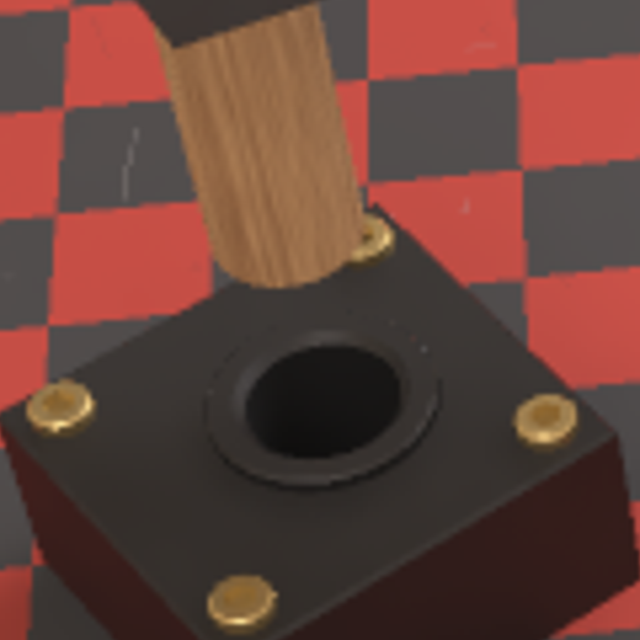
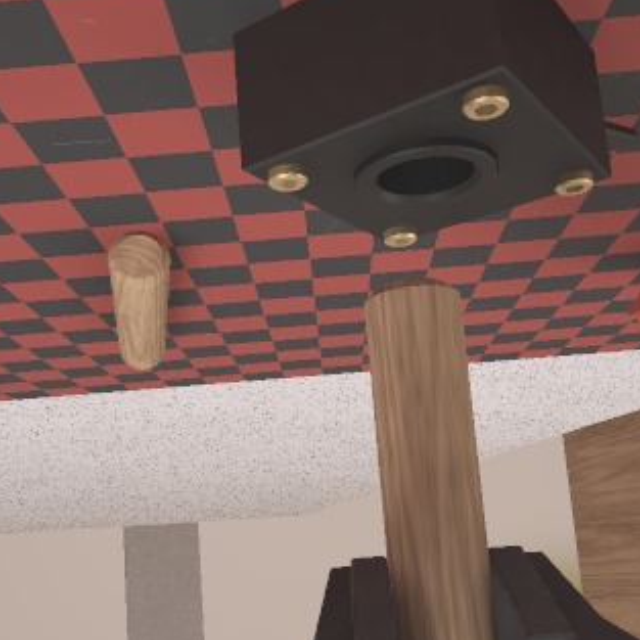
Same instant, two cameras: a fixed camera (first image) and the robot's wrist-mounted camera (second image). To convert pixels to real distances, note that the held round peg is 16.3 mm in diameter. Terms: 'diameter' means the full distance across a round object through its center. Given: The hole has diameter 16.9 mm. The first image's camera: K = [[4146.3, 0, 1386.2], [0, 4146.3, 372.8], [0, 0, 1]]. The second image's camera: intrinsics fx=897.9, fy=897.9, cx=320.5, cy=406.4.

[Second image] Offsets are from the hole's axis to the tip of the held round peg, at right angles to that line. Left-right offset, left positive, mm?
4.4 mm
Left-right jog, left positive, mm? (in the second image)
-4.4 mm
